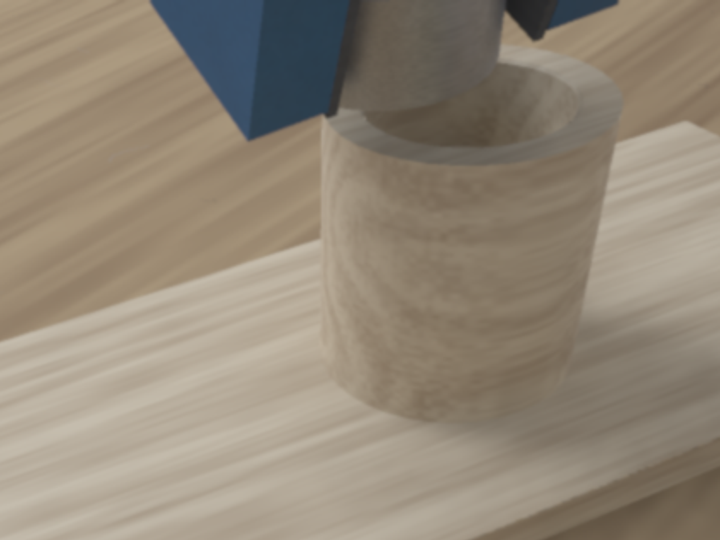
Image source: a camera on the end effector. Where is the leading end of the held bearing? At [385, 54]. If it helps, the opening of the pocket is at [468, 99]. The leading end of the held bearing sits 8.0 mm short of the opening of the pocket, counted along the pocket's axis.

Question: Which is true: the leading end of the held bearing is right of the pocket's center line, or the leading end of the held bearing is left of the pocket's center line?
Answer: left

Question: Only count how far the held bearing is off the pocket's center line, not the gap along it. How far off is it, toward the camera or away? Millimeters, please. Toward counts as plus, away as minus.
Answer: +6.8 mm

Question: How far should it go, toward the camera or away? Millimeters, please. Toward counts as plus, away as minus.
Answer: -6.8 mm

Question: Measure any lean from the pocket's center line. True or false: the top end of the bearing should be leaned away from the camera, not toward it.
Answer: True

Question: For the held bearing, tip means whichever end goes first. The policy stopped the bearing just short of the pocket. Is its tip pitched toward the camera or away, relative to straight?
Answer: Its tip is pitched away from the camera.

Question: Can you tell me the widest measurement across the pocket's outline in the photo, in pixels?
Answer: 217 px

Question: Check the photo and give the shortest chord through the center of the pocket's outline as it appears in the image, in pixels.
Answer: 88 px

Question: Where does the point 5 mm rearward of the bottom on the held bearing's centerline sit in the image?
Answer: [387, 8]

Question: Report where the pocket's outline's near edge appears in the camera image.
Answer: [467, 146]

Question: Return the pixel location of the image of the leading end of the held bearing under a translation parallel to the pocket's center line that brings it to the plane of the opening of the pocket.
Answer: [382, 125]
